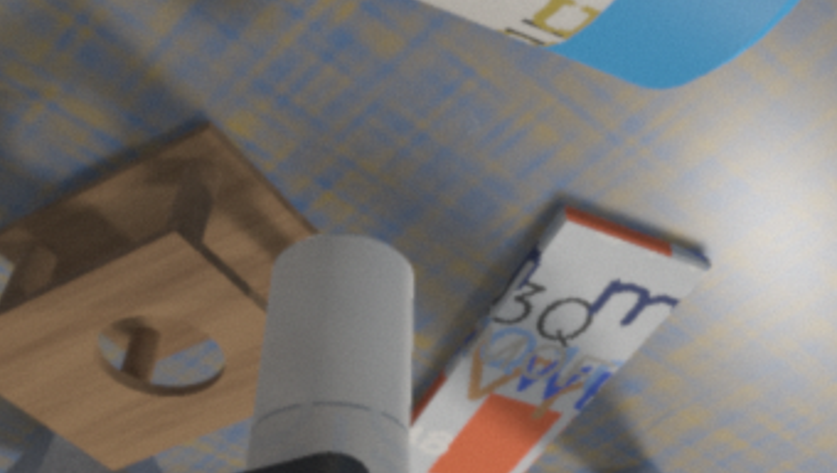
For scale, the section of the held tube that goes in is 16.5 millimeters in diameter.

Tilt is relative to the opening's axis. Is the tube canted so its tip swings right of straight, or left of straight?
Left

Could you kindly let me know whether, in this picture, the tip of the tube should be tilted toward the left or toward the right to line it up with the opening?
The tip should be tilted toward the right.

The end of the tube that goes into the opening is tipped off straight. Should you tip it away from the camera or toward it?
away

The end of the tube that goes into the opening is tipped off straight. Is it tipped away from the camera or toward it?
toward

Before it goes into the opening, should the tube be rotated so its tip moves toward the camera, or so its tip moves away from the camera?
It should be rotated so its tip moves away from the camera.

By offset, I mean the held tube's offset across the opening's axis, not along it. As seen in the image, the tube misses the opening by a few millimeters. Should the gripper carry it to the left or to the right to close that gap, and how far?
To the left, 20 mm

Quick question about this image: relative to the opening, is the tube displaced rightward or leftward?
It's displaced rightward.

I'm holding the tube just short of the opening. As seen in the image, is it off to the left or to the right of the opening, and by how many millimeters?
To the right, 20 mm

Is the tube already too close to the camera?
Yes
